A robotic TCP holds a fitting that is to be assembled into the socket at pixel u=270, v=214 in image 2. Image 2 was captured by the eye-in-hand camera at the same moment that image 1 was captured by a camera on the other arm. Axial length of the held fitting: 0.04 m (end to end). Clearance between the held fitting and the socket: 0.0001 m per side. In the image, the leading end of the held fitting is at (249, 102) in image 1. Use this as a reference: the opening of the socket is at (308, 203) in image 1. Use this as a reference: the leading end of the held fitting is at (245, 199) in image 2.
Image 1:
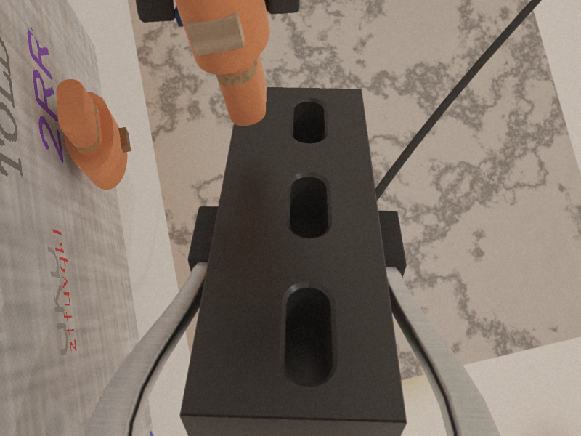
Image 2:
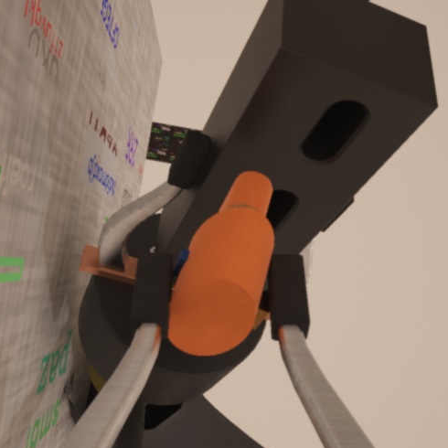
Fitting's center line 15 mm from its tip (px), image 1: (236, 53)
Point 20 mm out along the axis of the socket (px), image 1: (311, 145)
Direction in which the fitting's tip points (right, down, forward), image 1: [0.17, 0.69, 0.70]
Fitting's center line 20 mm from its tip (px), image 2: (227, 255)
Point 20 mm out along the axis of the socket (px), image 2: (267, 266)
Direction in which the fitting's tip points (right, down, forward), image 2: [0.25, -0.78, 0.58]
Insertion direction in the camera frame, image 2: [0.10, -0.85, 0.52]
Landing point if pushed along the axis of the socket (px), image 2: (249, 153)
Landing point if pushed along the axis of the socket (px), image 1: (252, 149)
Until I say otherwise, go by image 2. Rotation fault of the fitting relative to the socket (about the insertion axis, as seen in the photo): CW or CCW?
CCW
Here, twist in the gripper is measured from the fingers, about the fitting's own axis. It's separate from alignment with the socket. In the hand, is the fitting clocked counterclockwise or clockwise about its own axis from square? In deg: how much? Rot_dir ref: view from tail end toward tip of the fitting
18.7° clockwise
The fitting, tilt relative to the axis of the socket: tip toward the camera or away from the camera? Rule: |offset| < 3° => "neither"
Away
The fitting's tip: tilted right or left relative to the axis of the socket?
Right
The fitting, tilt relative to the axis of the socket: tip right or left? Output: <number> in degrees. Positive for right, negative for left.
+9.0
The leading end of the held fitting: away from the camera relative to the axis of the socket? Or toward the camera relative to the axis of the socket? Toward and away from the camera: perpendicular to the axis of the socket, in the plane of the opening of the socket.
Toward
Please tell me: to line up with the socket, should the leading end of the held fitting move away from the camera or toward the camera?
Away
